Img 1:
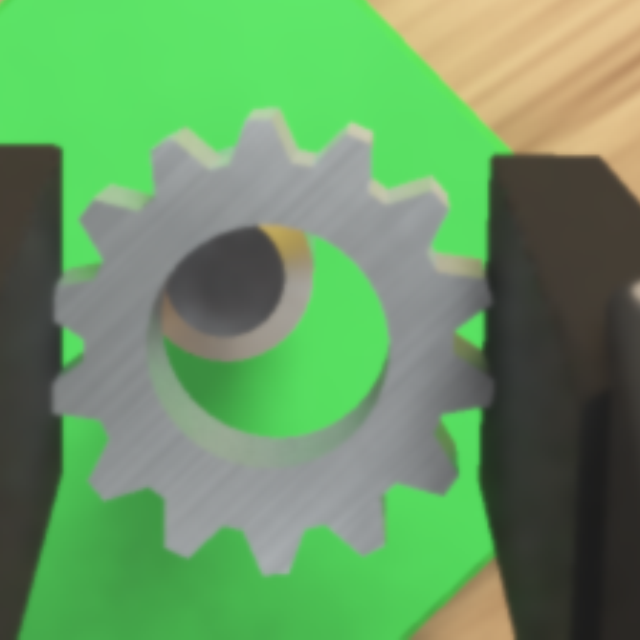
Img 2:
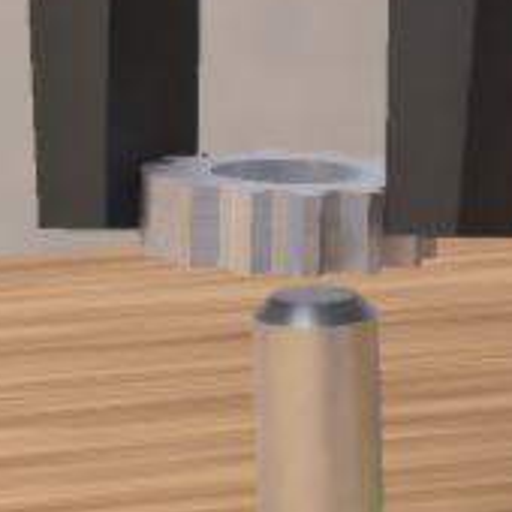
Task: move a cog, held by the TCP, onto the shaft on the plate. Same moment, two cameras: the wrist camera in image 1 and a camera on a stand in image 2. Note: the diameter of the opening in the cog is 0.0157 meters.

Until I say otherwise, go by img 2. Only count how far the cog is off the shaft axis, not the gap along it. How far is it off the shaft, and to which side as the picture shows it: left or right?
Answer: 2.5 mm to the left

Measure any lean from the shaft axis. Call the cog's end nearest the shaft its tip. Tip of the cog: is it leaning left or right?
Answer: Left.

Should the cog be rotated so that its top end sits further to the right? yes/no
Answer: no

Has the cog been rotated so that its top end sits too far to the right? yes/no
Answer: yes

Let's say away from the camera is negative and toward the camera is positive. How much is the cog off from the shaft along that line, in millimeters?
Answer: -3.8 mm

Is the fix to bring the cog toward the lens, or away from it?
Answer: Toward the lens, 3.8 mm.
